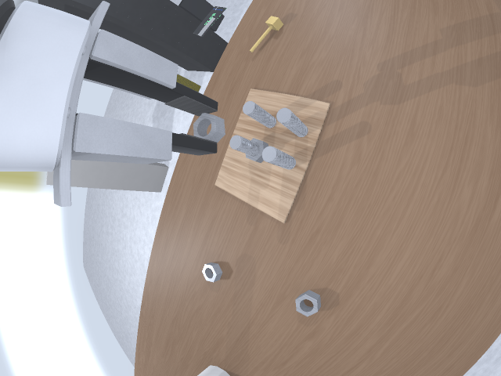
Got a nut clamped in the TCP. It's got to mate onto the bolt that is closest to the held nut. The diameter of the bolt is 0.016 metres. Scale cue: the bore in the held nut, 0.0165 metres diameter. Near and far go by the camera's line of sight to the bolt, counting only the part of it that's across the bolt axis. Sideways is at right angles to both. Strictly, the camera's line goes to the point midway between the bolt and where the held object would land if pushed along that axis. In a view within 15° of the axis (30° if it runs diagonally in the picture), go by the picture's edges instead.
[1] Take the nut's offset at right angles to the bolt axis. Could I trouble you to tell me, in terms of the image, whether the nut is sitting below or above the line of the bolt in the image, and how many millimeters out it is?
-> Above, 2.9 mm
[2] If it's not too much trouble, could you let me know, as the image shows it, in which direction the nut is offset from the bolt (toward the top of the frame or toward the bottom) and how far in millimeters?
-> Toward the top of the frame, 2.9 mm
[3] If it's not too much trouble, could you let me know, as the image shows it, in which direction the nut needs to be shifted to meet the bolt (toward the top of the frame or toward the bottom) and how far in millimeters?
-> Toward the bottom of the frame, 2.9 mm
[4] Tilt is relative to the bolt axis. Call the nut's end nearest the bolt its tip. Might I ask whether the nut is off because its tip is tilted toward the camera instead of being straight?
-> No
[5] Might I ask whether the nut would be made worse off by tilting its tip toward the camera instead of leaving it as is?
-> No
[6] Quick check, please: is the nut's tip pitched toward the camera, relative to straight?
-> No
